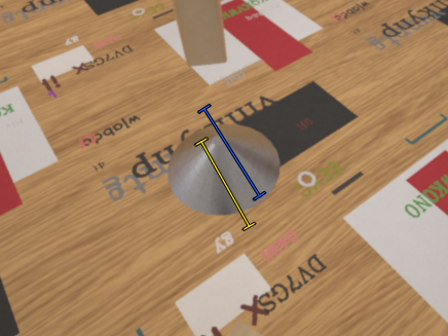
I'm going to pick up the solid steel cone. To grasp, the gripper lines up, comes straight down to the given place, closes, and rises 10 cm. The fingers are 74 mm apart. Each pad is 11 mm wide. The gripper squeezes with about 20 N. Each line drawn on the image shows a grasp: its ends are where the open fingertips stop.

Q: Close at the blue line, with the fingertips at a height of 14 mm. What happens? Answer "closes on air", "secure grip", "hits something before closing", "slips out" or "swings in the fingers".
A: slips out
